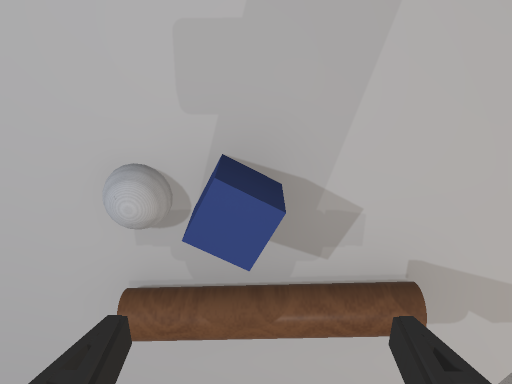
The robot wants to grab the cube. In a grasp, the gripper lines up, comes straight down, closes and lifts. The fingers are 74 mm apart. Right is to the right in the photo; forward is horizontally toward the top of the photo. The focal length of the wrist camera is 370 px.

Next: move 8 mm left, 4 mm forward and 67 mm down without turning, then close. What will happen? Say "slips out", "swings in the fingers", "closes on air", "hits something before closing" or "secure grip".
secure grip
